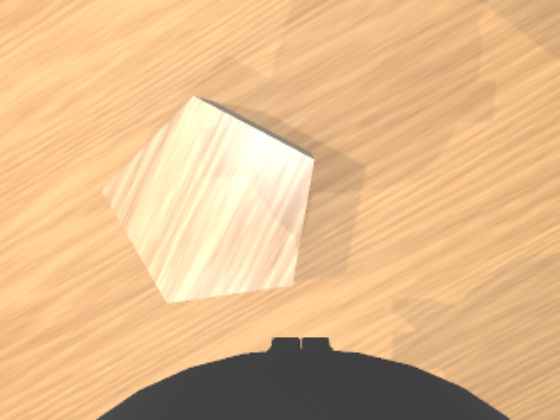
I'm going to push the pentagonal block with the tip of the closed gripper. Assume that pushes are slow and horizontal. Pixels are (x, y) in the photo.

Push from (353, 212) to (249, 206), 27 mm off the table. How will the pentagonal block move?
It slides along with almost no turn.
